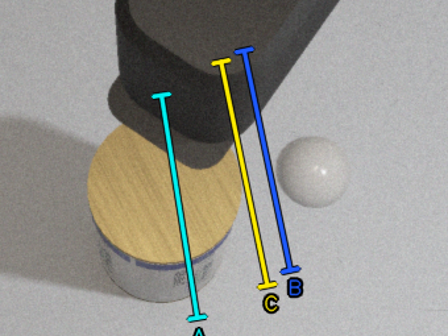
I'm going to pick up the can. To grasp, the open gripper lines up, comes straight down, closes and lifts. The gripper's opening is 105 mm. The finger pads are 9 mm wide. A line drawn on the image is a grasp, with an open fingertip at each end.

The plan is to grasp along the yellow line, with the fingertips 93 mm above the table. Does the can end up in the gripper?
No
